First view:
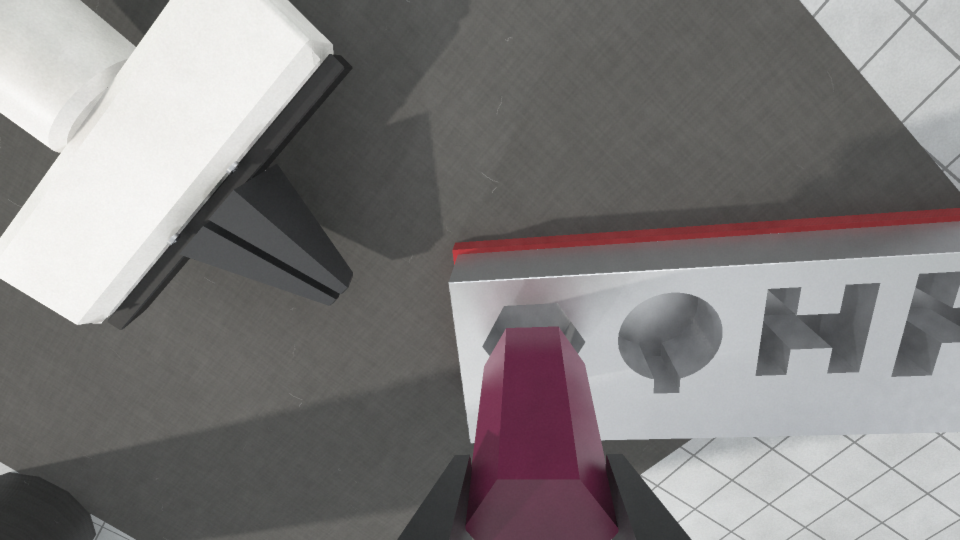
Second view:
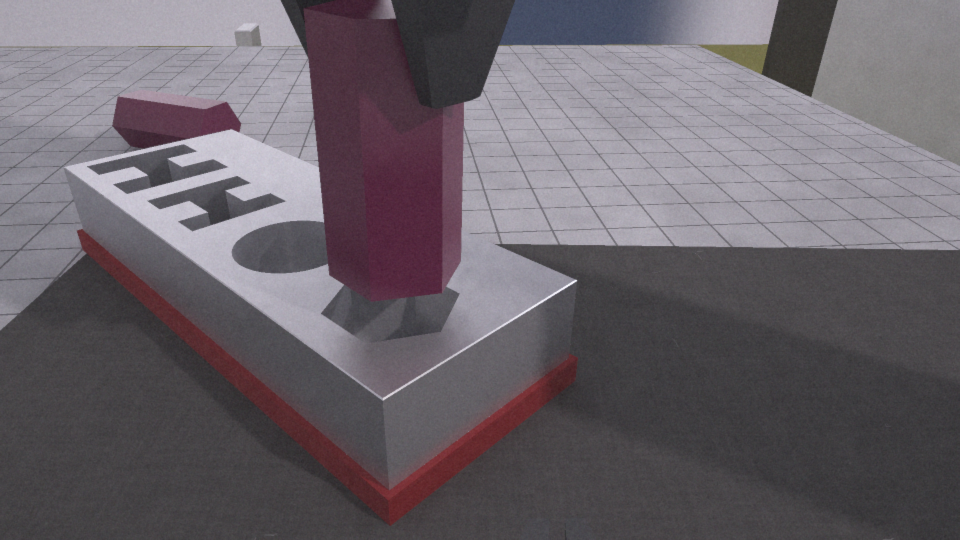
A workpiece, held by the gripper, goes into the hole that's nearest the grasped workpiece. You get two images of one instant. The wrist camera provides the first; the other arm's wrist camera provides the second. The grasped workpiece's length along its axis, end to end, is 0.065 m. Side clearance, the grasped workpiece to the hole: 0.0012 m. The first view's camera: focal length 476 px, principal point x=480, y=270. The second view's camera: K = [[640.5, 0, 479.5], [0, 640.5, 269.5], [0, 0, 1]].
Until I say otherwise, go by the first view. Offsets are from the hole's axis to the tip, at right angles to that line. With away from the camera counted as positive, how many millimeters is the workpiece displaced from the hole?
2.2 mm

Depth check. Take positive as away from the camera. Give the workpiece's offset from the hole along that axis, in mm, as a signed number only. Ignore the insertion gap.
+2.2
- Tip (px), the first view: x=533, y=365
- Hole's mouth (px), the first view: x=533, y=344
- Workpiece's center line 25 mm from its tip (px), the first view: x=535, y=412
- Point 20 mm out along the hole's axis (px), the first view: x=534, y=376
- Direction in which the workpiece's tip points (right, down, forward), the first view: [0.08, -0.40, 0.91]
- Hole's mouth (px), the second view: x=392, y=303
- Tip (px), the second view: x=396, y=267
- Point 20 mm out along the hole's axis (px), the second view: x=388, y=238
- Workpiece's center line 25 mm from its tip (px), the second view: x=393, y=180
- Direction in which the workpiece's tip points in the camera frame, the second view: [-0.03, 0.87, 0.49]
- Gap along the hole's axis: 10.3 mm
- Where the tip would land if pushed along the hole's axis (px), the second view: x=398, y=300
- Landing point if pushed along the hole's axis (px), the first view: x=533, y=349

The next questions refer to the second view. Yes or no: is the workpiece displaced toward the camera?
No

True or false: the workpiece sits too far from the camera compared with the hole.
True
